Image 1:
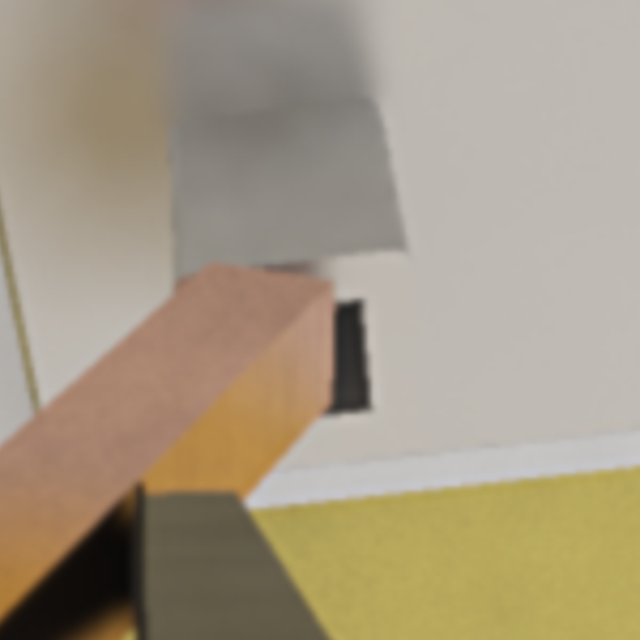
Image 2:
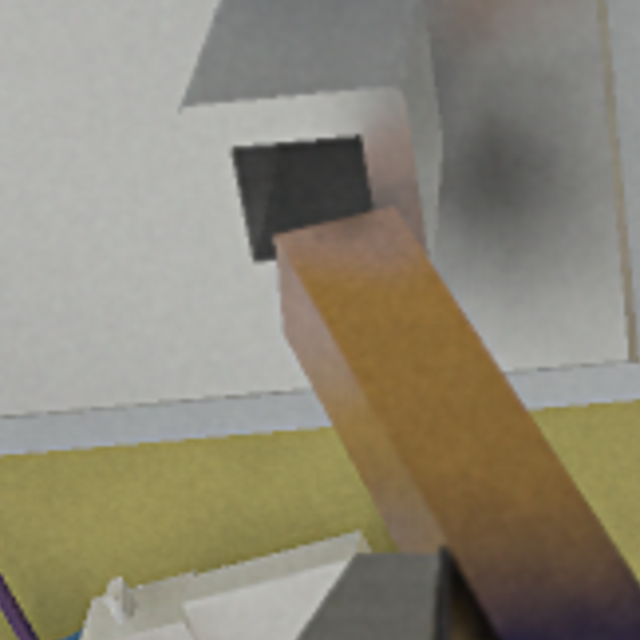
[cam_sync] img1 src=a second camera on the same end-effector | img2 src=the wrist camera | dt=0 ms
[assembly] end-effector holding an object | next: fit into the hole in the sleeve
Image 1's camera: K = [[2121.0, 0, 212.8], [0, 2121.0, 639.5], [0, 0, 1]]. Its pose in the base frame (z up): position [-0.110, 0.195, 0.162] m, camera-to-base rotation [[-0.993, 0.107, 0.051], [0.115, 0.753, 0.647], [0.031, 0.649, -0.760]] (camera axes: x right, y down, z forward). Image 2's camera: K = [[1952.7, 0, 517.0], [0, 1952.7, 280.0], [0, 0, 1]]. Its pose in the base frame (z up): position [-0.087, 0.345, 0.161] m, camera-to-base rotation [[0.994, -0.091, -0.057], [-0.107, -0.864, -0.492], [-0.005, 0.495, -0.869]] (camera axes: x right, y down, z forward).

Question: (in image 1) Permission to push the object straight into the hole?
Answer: No. Swing the object's tail end 23° to the right and 12° away from the viewer, pivoting on its leading end. Turn it 5° anticlockwise, as seen from its tail end. Move the object 2 mm to the right and 5 mm away from the viewer. Then slide it straight in.

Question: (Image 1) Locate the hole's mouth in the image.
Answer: (301, 363)

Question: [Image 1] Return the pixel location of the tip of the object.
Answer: (271, 333)

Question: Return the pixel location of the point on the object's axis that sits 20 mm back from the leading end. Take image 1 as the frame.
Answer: (156, 447)

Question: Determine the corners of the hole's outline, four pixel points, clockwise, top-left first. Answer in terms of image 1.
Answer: (227, 314), (363, 298), (372, 411), (241, 426)

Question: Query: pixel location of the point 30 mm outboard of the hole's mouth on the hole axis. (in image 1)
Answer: (331, 629)

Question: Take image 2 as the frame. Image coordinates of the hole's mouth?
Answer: (306, 200)

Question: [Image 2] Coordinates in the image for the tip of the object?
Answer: (338, 270)

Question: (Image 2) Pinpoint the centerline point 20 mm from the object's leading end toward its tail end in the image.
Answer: (439, 441)

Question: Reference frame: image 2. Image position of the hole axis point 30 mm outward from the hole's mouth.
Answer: (258, 425)

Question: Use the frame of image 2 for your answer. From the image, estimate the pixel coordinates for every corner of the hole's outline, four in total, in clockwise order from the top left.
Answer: (230, 147), (361, 134), (380, 251), (253, 262)

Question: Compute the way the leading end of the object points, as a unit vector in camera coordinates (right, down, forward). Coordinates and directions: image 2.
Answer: [-0.41, -0.58, 0.71]

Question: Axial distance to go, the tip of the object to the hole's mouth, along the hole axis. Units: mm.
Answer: 3 mm

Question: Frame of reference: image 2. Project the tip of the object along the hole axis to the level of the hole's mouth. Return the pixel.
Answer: (341, 252)

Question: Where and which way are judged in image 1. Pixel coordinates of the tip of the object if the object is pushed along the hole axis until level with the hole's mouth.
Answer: (269, 312)

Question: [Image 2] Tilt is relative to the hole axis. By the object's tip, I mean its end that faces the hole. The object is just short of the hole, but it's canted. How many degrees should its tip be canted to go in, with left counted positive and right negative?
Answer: -26°

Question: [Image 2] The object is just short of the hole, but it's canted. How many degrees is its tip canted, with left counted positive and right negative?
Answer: +26°
